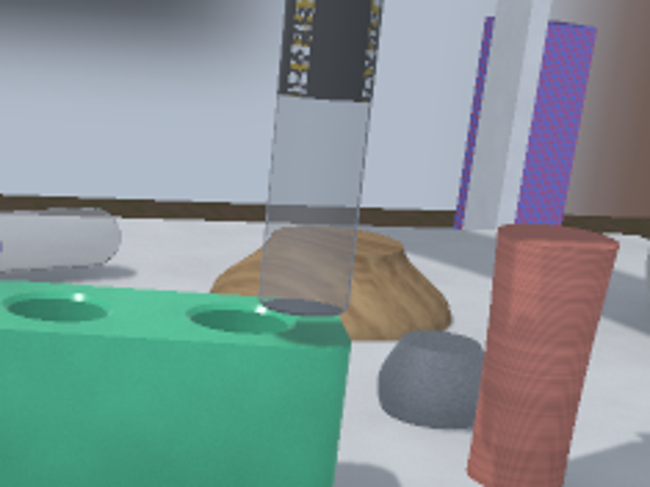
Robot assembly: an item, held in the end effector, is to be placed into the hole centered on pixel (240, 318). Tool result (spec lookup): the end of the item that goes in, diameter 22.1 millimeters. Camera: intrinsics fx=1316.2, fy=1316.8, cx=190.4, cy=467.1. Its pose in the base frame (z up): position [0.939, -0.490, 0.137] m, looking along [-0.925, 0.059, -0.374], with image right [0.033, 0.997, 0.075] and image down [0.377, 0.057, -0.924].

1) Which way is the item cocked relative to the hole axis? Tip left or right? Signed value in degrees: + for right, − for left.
0
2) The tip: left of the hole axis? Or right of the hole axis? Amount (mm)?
right, 15.1 mm
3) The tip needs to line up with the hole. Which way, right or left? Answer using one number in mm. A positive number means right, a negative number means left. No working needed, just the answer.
-15.1
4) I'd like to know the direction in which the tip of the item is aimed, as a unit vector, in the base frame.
[0.05, 0.00, -1.00]
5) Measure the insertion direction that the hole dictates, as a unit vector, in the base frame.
[0.00, 0.00, -1.00]
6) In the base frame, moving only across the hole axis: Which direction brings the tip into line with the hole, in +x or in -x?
-x
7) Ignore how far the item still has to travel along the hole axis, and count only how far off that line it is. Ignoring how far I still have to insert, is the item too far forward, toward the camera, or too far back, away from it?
It's too far forward.
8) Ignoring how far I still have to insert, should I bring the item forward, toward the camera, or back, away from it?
I should bring it back.
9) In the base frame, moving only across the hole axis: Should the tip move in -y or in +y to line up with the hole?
-y
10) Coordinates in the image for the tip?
(302, 307)
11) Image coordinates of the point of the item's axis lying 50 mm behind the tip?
(324, 96)
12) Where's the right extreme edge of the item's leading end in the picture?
(343, 311)
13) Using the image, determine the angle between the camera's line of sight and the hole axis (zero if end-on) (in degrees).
75°
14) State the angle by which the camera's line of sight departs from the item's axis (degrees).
78°
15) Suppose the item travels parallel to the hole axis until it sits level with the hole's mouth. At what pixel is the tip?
(300, 333)
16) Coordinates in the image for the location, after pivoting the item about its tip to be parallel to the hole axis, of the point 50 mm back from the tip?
(326, 97)
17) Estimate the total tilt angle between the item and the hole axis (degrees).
3°
